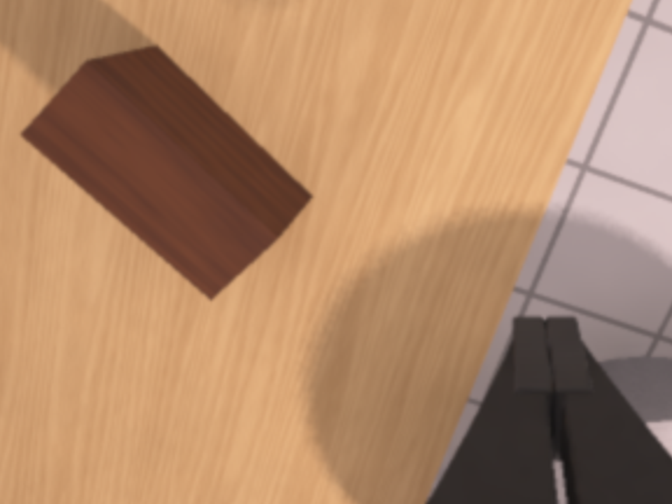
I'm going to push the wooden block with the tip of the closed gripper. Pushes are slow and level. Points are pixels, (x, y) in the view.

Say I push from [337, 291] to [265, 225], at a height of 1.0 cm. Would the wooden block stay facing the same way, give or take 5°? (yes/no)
yes
